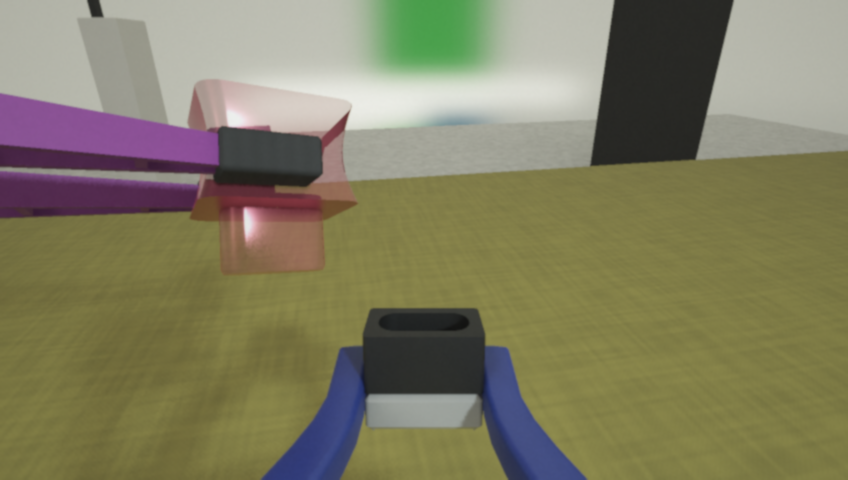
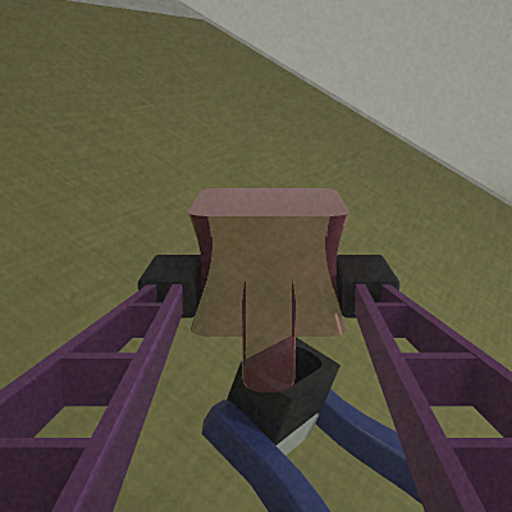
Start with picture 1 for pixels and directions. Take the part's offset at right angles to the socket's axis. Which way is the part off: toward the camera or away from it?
Toward the camera, 1.6 mm.

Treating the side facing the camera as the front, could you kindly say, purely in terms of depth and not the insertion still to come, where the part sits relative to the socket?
In front of it

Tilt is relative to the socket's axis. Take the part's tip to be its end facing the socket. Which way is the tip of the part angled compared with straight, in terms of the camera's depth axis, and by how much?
Toward the camera, 20°

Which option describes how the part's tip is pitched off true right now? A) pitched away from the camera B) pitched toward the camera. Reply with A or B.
B

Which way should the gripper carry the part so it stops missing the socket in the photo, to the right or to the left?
It should carry it to the right.

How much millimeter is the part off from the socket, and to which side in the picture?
31.6 mm to the left

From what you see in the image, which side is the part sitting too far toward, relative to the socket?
The left
